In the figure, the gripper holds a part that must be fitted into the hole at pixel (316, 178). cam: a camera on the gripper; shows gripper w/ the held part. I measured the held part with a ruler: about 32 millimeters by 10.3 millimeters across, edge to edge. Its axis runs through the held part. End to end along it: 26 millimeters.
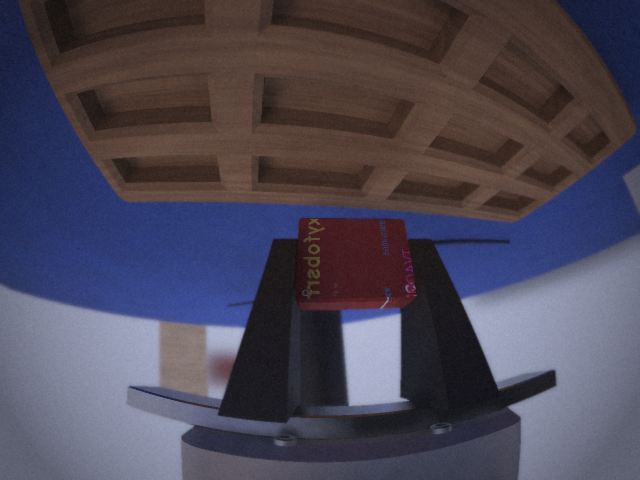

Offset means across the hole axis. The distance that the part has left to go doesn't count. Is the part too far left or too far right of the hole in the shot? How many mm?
Right, 9.2 mm
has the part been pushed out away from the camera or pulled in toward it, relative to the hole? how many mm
pushed out away from the camera, 9.7 mm
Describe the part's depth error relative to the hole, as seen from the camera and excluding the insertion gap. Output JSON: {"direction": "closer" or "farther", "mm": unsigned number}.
{"direction": "farther", "mm": 9.7}
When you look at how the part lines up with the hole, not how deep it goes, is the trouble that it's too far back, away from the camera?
Yes
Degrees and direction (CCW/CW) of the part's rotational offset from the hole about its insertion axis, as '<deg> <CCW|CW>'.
12 CCW
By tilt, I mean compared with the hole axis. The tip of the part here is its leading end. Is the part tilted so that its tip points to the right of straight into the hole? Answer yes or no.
yes
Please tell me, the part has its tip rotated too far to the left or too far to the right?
Too far to the right.
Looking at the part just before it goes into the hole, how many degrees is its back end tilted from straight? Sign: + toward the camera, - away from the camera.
+6°
